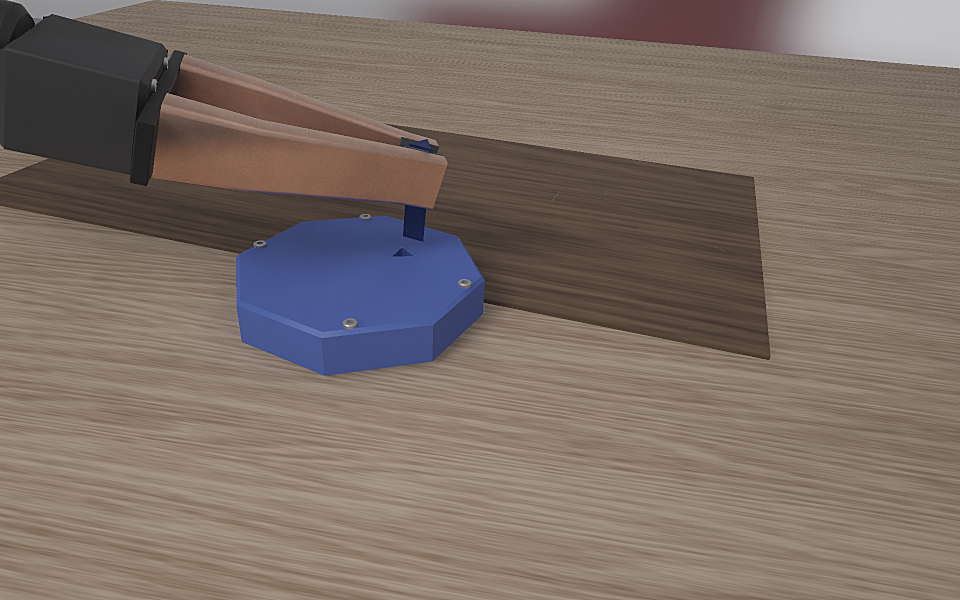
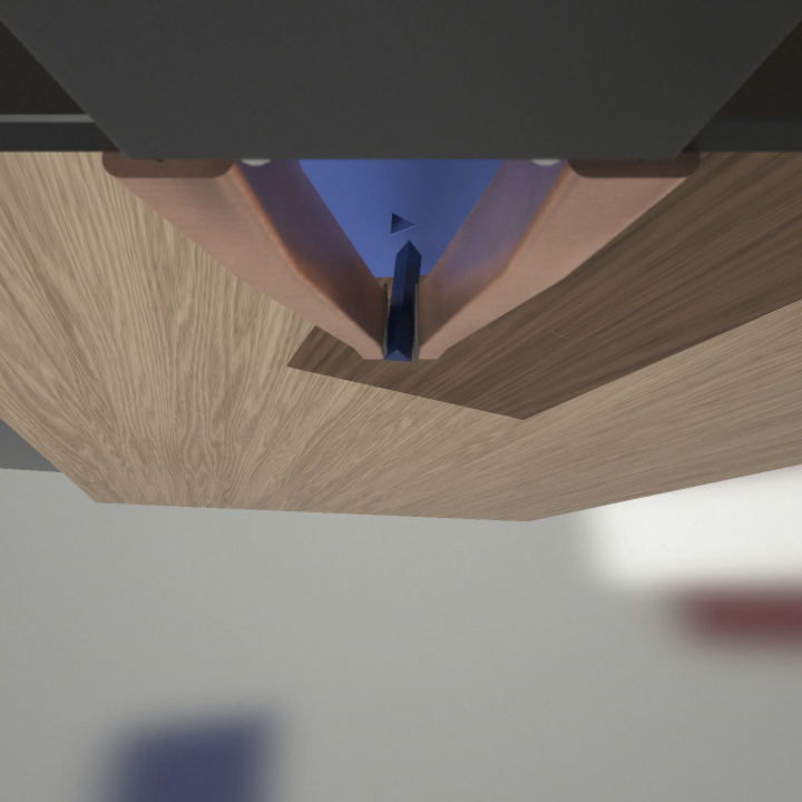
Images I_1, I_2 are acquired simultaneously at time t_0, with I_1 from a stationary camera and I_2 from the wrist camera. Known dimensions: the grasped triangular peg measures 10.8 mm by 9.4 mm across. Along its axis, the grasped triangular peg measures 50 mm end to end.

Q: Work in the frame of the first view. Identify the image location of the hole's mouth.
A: [402, 253]
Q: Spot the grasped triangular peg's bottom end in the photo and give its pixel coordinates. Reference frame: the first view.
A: [415, 236]
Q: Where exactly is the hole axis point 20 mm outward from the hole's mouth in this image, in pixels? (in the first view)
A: [402, 216]
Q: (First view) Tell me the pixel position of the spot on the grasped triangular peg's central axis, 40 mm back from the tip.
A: [421, 163]
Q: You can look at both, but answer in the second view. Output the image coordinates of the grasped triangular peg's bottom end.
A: [409, 250]
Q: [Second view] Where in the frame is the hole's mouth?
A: [399, 224]
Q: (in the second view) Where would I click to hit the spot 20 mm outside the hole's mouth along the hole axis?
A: [400, 263]
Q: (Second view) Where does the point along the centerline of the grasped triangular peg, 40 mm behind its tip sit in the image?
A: [399, 334]
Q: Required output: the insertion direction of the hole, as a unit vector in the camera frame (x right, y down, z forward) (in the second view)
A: [-0.02, -0.92, 0.40]
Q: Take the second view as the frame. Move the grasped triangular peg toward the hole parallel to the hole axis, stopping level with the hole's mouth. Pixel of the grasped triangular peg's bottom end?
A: [408, 237]
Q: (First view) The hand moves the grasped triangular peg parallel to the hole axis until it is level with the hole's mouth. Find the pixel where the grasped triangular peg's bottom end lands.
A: [415, 248]
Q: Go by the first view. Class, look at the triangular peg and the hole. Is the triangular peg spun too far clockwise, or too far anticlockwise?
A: clockwise
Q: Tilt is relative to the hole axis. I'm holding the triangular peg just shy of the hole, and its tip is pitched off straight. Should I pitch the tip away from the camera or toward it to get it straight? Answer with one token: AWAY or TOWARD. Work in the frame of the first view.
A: TOWARD
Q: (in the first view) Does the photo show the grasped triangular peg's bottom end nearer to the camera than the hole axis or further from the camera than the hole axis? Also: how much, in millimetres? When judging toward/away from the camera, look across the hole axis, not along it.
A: further, 4.8 mm
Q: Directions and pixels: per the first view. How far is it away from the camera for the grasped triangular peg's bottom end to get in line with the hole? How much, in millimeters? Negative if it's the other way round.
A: -4.8
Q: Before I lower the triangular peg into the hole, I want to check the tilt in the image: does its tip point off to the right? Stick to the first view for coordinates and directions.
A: No
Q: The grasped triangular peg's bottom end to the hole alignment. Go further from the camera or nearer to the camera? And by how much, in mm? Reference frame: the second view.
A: nearer, 6.9 mm
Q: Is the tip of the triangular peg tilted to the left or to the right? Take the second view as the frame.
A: The tip is tilted to the right.
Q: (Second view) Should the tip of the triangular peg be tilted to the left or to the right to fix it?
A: The tip should be tilted to the left.
